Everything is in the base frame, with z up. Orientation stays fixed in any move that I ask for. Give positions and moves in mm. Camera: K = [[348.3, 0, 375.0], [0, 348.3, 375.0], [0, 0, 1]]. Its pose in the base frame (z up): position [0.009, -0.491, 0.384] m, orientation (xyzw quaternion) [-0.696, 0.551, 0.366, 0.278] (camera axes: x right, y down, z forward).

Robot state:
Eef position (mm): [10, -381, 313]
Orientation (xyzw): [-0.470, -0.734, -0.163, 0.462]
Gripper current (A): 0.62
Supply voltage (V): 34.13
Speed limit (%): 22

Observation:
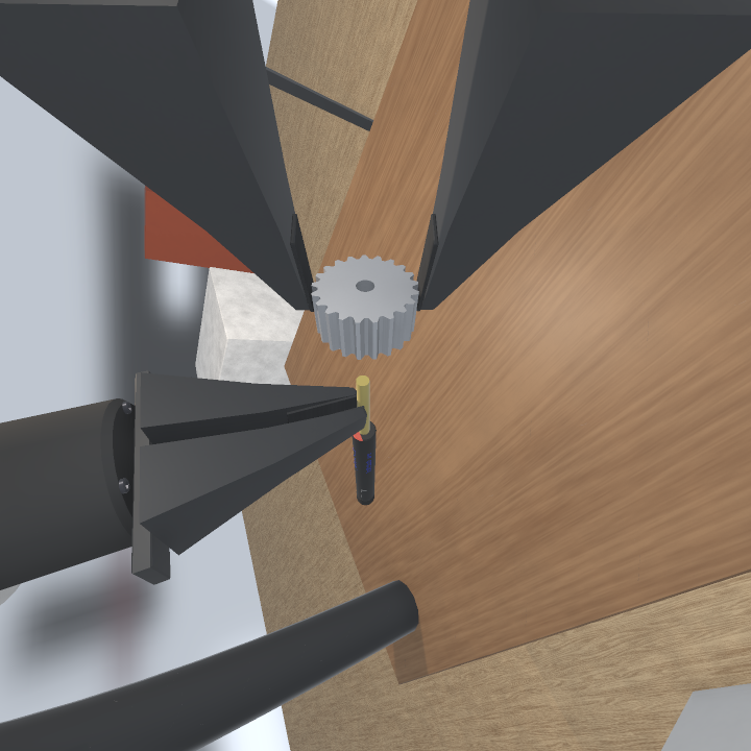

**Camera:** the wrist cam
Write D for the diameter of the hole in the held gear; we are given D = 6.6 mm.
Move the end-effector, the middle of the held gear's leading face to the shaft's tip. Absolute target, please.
[-16, -369, 303]
